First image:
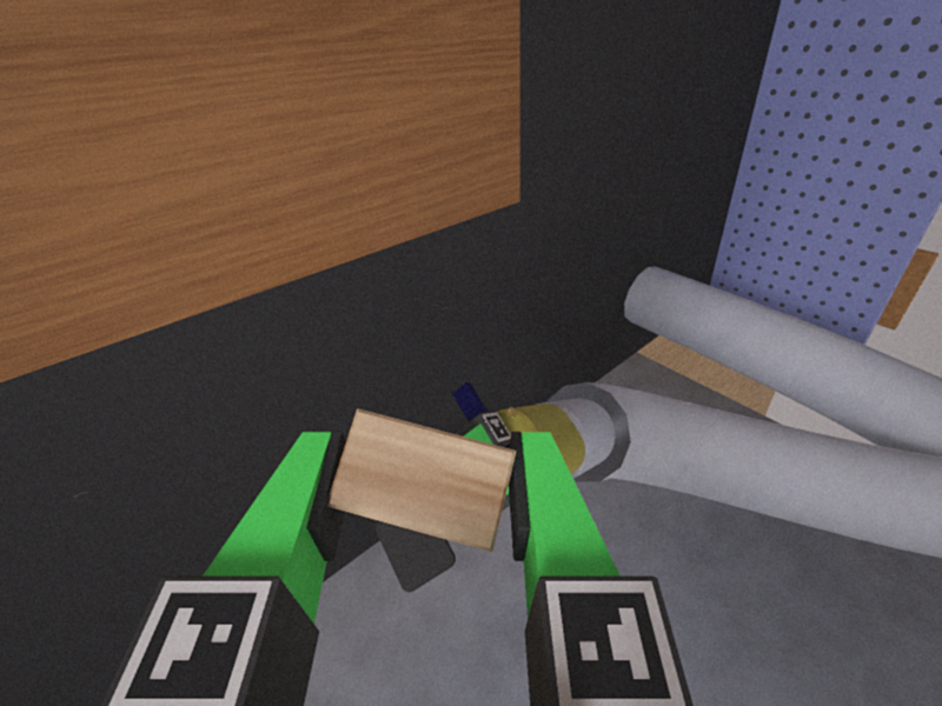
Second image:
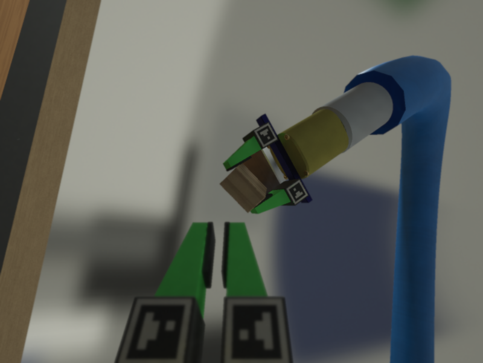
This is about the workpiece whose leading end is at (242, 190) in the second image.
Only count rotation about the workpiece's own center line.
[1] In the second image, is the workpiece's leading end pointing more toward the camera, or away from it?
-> Toward
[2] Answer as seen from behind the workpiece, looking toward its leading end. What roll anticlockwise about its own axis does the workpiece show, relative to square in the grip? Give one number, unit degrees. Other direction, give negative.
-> -15
